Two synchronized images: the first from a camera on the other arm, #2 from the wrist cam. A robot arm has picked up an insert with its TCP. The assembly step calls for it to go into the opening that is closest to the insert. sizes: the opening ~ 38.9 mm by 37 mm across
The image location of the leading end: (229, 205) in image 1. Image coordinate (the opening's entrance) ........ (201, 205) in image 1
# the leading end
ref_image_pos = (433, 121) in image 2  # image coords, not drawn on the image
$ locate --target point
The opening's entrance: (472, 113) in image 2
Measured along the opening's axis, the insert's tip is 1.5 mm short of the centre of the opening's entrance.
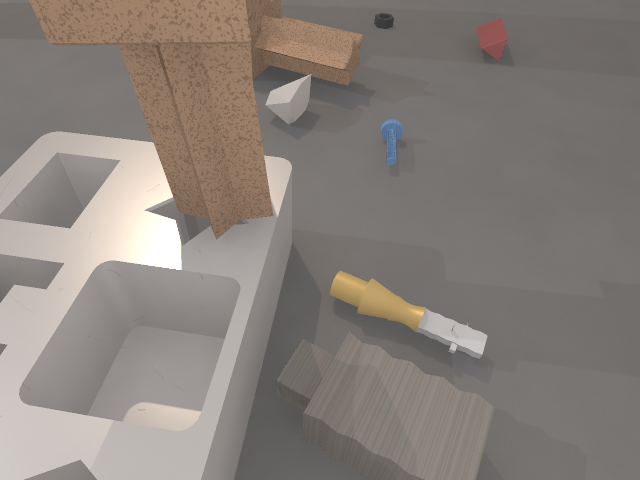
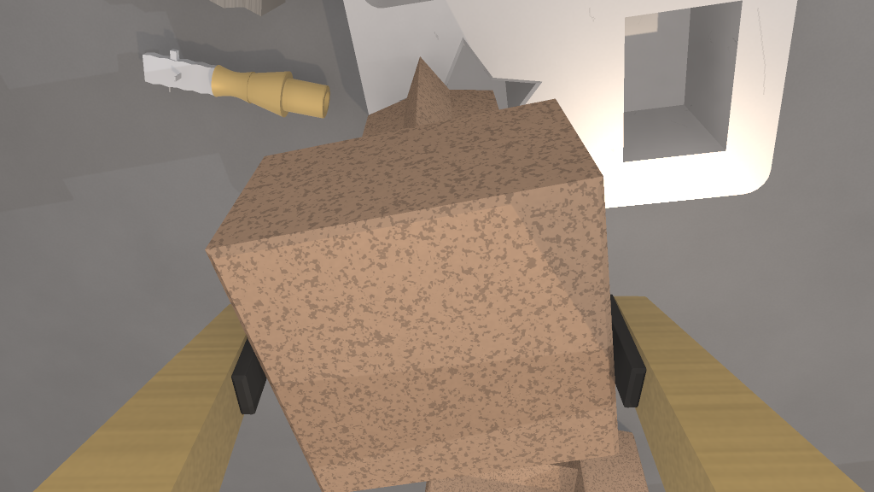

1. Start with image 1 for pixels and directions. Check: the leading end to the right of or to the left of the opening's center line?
right
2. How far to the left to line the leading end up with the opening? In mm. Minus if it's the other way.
10.8
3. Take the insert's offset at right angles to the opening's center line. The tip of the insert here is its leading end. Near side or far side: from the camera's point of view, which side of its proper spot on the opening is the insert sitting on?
Near side
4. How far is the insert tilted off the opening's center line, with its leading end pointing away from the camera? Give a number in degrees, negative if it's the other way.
-2
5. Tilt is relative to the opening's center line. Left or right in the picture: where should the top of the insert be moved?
Right
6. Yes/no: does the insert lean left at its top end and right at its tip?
yes
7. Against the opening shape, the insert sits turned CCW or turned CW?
CCW
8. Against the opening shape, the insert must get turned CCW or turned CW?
CW
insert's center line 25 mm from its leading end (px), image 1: (217, 153)
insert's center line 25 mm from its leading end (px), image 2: (434, 152)
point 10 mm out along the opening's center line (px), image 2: (471, 125)
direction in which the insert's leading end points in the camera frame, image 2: [-0.01, -0.52, 0.86]
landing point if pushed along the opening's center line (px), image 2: (434, 119)
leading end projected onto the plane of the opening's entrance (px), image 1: (230, 208)
